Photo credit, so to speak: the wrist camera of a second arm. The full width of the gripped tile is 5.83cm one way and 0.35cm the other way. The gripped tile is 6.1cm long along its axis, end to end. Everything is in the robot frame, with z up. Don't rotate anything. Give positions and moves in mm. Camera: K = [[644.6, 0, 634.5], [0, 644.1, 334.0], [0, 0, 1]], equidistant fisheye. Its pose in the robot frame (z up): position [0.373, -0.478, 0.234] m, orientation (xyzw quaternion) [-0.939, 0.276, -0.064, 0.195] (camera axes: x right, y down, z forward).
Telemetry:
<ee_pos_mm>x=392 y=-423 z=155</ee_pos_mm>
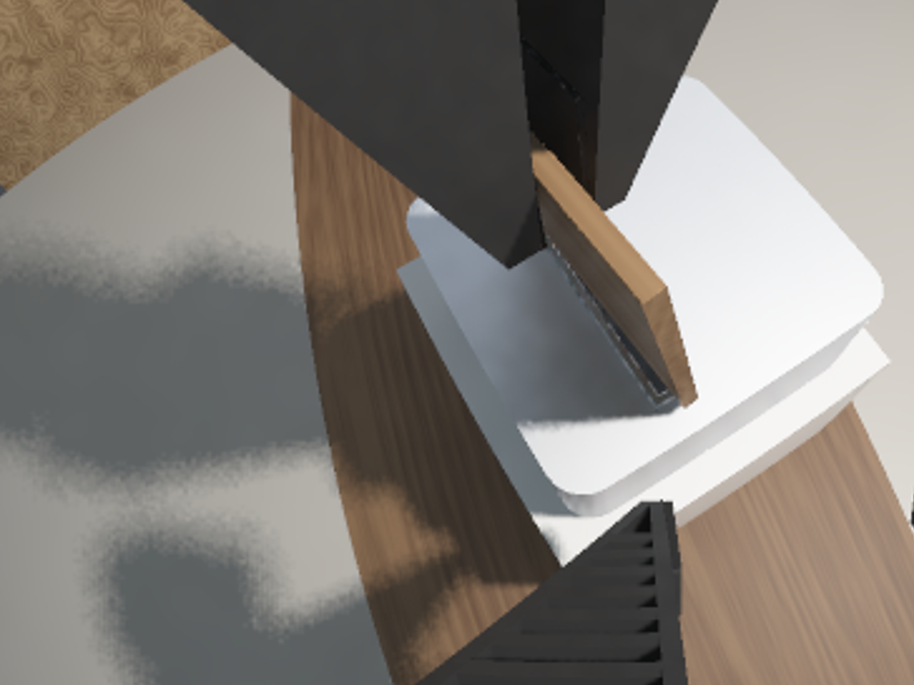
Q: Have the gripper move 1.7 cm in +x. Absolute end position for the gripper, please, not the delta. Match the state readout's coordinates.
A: x=409 y=-423 z=155
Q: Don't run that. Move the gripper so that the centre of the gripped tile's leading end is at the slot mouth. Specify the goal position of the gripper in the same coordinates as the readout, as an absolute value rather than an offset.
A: x=392 y=-417 z=153
